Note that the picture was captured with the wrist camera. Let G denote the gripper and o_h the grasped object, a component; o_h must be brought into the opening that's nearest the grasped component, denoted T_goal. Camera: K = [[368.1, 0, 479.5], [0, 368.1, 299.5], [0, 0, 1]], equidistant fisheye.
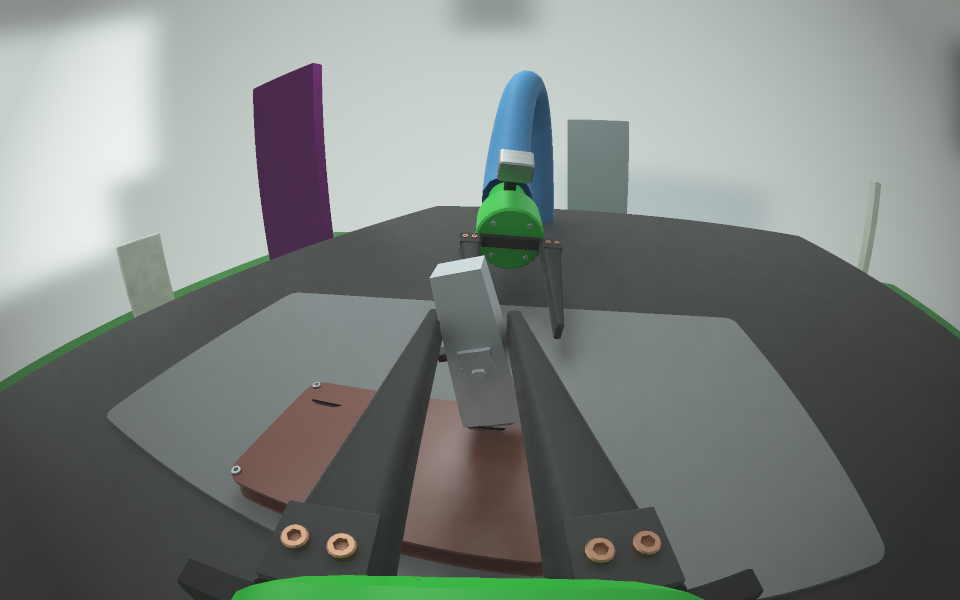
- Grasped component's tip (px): (499,424)
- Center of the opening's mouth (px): (484,428)
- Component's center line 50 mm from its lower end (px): (475,335)
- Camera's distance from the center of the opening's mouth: 18.1 cm
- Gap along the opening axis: 3 mm
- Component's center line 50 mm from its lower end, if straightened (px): (498,331)
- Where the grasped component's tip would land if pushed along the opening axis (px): (499,428)
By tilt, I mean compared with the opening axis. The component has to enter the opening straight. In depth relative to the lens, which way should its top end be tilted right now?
Away from the lens
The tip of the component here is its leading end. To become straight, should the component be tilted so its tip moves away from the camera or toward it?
It should be tilted so its tip moves toward the camera.
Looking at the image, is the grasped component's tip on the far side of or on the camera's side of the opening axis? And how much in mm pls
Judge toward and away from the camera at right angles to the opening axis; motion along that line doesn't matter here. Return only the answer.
0 mm
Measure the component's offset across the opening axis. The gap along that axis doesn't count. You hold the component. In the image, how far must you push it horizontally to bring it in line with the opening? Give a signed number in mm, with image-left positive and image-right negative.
+7 mm
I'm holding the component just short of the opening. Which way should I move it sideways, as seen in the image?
Left.
